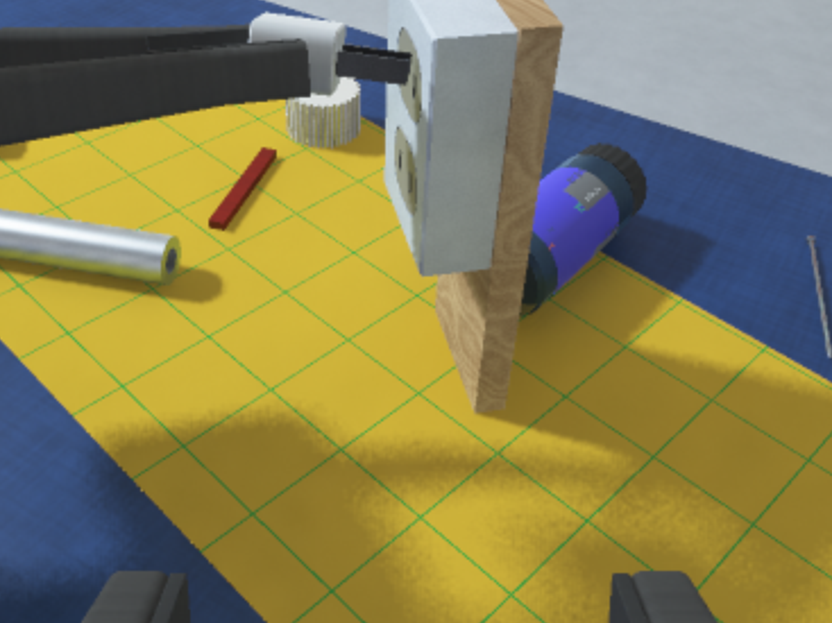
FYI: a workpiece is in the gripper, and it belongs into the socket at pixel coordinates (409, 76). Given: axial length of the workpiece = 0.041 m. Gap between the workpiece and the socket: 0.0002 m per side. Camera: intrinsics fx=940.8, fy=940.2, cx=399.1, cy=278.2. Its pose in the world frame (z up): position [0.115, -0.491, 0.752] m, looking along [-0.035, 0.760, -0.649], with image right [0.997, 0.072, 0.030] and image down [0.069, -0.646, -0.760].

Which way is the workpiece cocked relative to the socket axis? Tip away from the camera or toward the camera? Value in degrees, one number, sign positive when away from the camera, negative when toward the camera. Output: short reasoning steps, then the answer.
If it were straight, the workpiece would be seen about 77° from end-on
It's seen about 91° from end-on
Its back end leans 91 - 77 = 14° away from the camera, so its tip points toward the camera
Answer: -14

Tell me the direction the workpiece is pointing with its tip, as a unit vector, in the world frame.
[1.00, -0.02, -0.07]

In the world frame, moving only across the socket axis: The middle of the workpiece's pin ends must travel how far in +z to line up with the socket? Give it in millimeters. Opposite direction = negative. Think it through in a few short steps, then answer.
Move down in the image ≈ 1.9 mm, along [0.14, -0.46, -0.88]
Move away from the camera ≈ 16.3 mm, along [-0.26, 0.84, -0.48]
z: 1.9 × -0.88 + 16.3 × -0.48 = -9.5 mm
Answer: -9.5

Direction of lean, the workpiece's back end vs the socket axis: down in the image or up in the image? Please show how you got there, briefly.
Tip at (409, 69)
20 mm back along its center line: (334, 58)
If it were straight, that would be at (334, 75)
The difference has a component of 16.8 px up in the image
At about 3.92 px/mm, that's 16.8 / 3.92 = 4.3 mm
Its back end leans asin(4.3 / 20) = 12° that way, so its tip points down in the image
Answer: up

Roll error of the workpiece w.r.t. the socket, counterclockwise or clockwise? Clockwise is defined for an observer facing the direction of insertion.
counterclockwise

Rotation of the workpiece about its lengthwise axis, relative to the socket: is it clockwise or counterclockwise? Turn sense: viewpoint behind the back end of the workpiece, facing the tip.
counterclockwise

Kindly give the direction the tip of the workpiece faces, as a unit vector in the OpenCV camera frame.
[0.99, 0.14, -0.01]

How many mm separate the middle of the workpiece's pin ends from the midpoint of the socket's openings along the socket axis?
3.4 mm

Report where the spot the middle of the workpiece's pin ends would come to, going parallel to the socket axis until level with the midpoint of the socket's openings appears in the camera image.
(422, 67)
